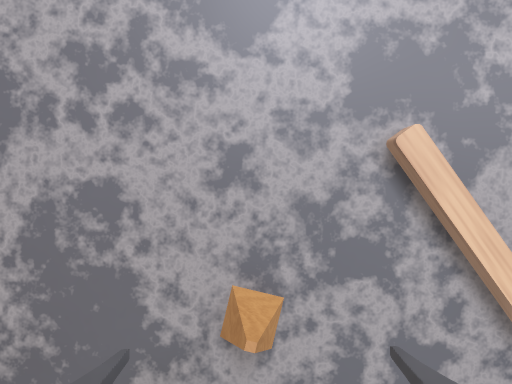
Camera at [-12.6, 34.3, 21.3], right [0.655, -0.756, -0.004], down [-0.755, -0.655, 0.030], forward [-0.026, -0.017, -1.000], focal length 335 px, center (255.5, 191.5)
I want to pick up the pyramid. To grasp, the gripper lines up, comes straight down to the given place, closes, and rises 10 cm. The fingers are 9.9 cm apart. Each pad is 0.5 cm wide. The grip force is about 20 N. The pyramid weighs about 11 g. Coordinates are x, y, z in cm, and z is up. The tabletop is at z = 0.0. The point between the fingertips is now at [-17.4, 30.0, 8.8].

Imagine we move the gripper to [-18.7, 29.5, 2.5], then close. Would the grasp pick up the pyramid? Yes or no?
No
